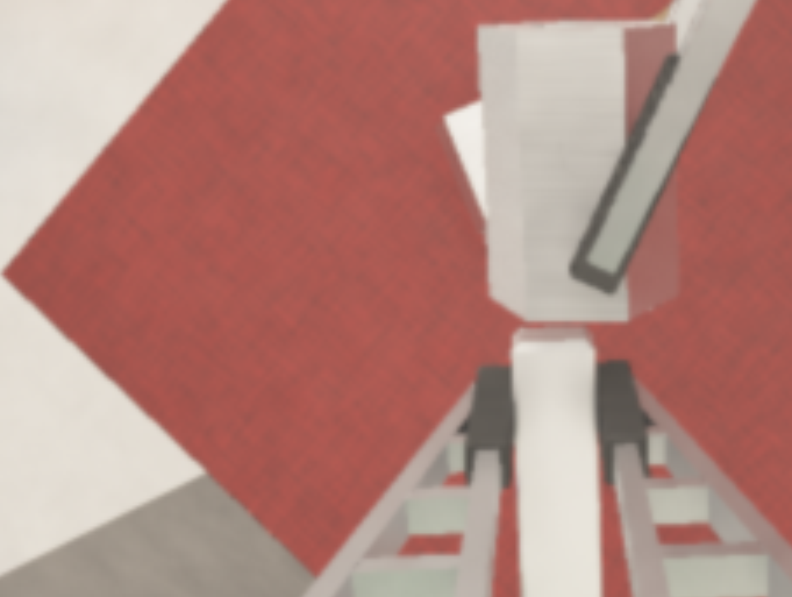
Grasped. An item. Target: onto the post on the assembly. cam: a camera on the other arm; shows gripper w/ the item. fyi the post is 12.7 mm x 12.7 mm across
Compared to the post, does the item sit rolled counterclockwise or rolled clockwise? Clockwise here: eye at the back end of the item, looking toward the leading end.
Clockwise
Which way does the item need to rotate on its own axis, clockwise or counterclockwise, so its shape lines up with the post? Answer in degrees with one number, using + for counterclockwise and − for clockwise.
+6
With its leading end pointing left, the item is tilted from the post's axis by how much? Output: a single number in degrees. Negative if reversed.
0
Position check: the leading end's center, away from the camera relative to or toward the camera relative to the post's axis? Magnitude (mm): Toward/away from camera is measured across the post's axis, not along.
Hard to tell from this view: somewhere between 1.0 mm toward and 10.0 mm away. A closer look or another angle would help.
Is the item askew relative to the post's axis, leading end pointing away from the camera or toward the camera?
Away
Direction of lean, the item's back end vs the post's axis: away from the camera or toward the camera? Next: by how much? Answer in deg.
5° toward
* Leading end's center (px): (583, 297)
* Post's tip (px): (552, 334)
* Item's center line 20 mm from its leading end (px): (580, 173)
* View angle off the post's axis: 77°
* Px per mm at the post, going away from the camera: 1.5
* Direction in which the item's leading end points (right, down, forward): [0.02, 0.97, 0.24]
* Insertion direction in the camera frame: [0.03, 0.99, 0.15]
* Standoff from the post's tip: 5.1 mm
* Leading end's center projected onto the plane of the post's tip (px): (584, 328)
